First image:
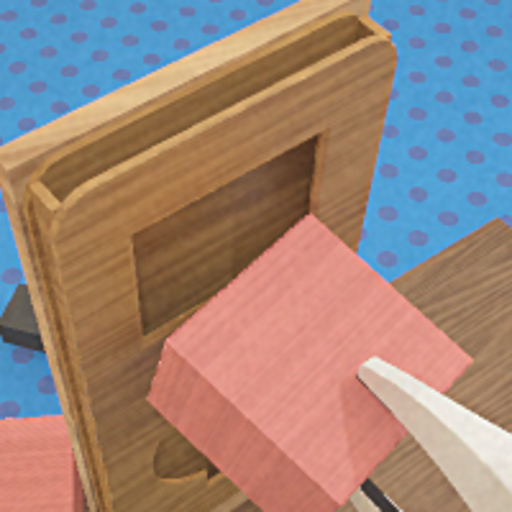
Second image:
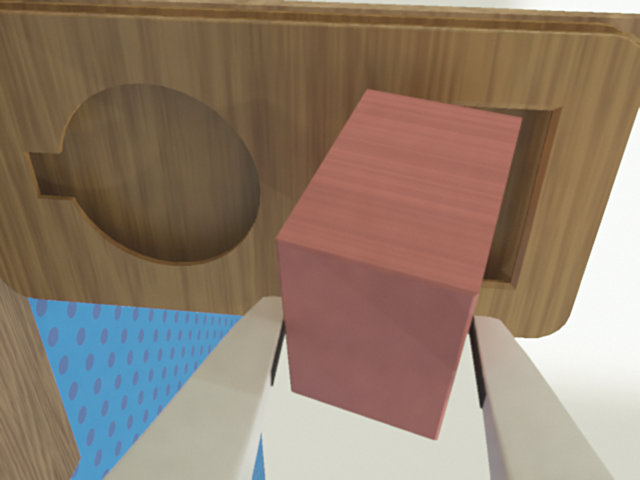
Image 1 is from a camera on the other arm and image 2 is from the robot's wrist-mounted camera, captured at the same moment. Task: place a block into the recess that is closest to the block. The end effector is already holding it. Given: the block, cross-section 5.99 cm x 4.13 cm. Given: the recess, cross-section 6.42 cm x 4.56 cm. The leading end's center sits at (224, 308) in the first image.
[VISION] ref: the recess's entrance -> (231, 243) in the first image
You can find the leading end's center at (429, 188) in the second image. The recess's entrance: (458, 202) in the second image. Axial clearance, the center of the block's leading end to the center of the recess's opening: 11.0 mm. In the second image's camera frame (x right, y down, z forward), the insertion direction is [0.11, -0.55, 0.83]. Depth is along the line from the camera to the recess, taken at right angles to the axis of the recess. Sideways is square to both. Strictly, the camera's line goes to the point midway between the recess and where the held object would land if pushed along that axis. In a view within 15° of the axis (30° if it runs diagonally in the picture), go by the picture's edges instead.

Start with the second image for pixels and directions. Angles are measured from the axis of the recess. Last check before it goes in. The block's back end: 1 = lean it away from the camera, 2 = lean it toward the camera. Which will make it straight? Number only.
2
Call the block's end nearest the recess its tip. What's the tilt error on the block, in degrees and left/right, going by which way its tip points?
17° right
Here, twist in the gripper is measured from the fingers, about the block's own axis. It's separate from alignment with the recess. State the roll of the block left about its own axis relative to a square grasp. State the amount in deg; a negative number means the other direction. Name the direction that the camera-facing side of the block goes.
2
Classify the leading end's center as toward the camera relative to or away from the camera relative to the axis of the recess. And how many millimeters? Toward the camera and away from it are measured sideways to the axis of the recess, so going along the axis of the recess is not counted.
13 mm toward
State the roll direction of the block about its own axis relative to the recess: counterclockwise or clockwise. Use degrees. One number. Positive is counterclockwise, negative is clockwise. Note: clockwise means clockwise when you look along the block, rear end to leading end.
-1
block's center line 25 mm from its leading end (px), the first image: (286, 366)
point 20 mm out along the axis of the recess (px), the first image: (274, 286)
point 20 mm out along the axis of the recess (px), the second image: (464, 236)
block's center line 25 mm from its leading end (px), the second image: (407, 244)
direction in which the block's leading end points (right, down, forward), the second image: [0.36, -0.67, 0.65]
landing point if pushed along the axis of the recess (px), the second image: (427, 171)
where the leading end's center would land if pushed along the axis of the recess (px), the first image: (202, 285)
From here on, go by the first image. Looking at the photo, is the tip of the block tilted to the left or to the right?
To the left.
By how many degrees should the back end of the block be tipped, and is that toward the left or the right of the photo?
3°, toward the left.
